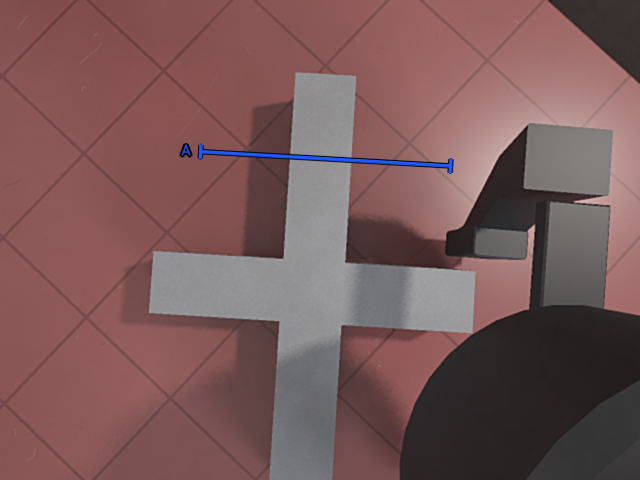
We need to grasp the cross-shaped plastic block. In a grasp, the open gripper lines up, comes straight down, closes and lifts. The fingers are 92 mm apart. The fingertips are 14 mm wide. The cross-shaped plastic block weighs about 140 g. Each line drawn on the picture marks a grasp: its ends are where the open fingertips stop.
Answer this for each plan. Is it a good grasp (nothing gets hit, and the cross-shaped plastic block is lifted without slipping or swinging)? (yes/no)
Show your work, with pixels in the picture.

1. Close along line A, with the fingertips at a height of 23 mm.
Open fingertips: (200, 151) and (450, 165)
Way in: clear.
The fingers overlap it by 5 mm from their tips.
Width at the pads: 21 mm
Once gripped, the pads press on it head-on.
Weight: about 140 g
Center of mass: (313, 288), 49 mm horizontally from the middle of where it's gripped
The pads can hold that.
Answer: yes
